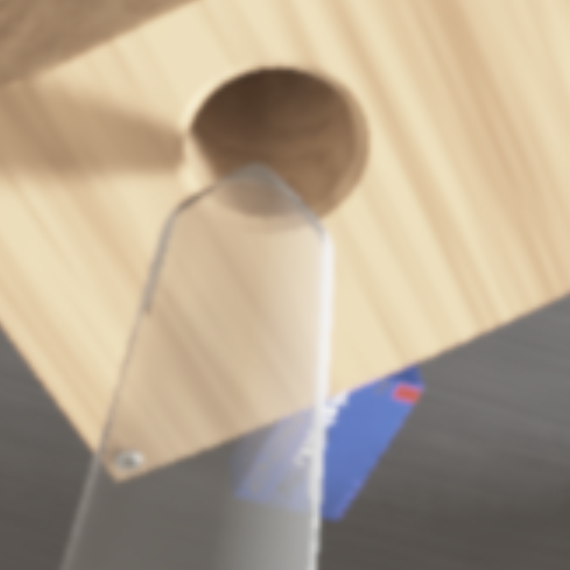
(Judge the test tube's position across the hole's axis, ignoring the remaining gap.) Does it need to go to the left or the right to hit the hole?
right
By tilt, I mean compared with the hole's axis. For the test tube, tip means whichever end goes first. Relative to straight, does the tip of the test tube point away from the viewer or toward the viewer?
away
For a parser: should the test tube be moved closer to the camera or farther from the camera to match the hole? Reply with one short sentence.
It should be moved closer to the camera.
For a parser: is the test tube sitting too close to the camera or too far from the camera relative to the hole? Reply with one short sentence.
It is too far from the camera.
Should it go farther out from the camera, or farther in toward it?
Farther in toward the camera, 2.1 mm.
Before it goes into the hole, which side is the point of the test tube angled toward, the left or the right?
It's angled toward the right.
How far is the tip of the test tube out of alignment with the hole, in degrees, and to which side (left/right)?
9 degrees, right
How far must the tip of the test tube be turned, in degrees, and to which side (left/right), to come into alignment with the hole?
9 degrees, left
